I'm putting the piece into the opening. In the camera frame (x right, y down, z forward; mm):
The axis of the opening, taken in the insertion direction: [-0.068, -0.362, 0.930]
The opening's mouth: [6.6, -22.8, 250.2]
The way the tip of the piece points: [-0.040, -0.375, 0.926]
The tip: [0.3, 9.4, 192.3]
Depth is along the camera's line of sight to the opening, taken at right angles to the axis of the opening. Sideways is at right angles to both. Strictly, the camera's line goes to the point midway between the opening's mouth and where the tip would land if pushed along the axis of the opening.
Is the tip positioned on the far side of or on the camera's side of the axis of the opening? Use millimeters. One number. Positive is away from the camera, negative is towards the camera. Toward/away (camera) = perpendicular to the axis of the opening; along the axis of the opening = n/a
6.2
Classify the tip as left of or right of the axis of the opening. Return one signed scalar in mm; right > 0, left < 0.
-12.6
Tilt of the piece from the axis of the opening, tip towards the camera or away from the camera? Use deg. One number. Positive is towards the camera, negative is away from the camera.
0
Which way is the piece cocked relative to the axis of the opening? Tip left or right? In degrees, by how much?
right, 2°
